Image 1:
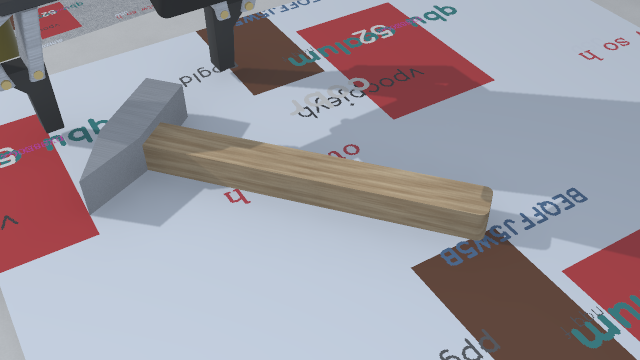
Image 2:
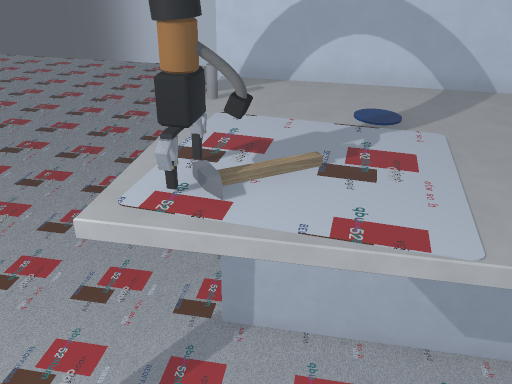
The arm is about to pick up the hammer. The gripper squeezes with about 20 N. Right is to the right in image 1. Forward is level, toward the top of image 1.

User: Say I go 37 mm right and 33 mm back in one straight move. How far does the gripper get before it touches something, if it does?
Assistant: About 35 mm
